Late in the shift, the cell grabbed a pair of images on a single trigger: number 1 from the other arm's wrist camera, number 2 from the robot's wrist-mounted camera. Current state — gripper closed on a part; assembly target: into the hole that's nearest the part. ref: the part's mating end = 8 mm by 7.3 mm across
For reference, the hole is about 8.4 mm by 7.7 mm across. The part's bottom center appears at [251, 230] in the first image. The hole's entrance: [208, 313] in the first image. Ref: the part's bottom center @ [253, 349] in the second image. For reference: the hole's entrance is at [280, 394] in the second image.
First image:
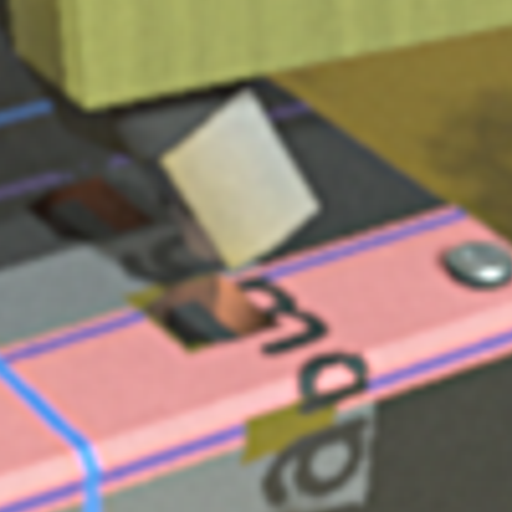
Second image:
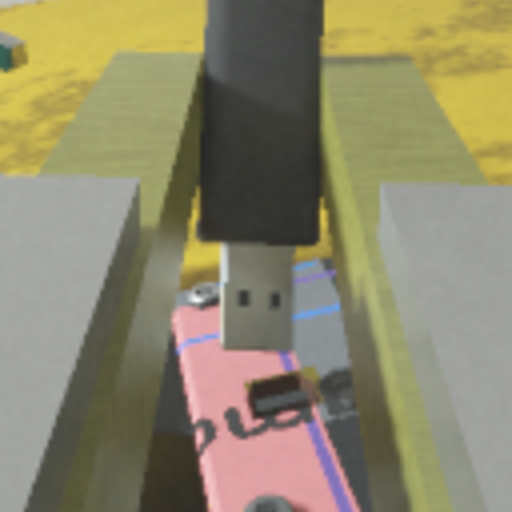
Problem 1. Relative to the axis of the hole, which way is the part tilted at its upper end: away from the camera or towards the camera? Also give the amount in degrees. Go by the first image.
Towards, 3°
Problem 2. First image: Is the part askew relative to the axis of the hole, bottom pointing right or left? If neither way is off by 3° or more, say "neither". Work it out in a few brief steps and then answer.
Bottom at [251, 230]
10 mm back along its center line: [183, 120]
If it were straight, that would be at [259, 103]
The difference has a component of 74.4 px left
At about 14.68 px/mm, that's 74.4 / 14.68 = 5.1 mm
Its upper end leans asin(5.1 / 10) = 31° that way, so its bottom points right
Answer: Right
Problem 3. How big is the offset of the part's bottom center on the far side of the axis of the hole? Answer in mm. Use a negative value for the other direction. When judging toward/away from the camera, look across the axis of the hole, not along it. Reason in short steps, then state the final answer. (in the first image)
The first image: bottom at [251, 230], hole at [208, 313]
The second image: bottom at [253, 349], hole at [280, 394]
Let g be the gap along the axis, d the offset away from the first image's camera, and s the offset to the right in the first image
s ≈ 2.8 mm
In the first image it looks 5.9 mm out along the axis: 0.85 g + 0.53 d = 5.9
In the second image it looks -2.1 mm across the axis (right is positive): 0.86 d - 0.5 s = -2.1
Solving: g = 7.4 mm, d = -0.8 mm
Answer: -0.8
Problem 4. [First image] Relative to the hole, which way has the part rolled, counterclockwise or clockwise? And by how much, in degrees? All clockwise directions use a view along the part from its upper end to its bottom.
Clockwise, 1°
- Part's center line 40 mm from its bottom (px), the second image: [262, 15]
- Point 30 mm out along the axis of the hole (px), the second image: [236, 159]
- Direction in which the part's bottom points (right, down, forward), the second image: [-0.05, 0.97, -0.24]
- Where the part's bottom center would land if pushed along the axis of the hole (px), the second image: [264, 406]
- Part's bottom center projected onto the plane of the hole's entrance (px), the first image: [246, 322]
